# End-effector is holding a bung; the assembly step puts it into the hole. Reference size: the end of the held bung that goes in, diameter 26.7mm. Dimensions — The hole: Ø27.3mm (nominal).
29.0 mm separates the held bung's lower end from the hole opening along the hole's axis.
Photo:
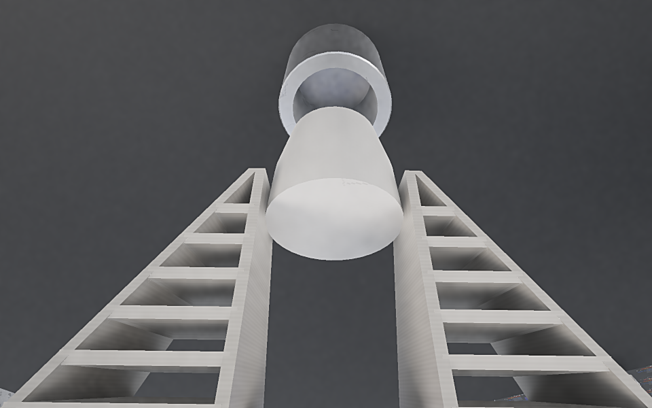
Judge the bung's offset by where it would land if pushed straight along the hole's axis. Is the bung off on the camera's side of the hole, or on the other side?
the camera's side

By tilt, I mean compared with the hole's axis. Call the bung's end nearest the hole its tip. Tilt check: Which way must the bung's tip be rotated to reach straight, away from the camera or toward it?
The tip must be rotated 10.7° away from the camera.
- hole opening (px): [335, 110]
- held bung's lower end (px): [333, 141]
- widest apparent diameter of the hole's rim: 85 px
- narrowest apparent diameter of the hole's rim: 79 px
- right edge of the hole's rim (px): [377, 109]
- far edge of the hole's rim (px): [335, 147]
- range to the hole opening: 12.0 cm
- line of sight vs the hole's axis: 25.9 degrees
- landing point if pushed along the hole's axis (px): [332, 93]
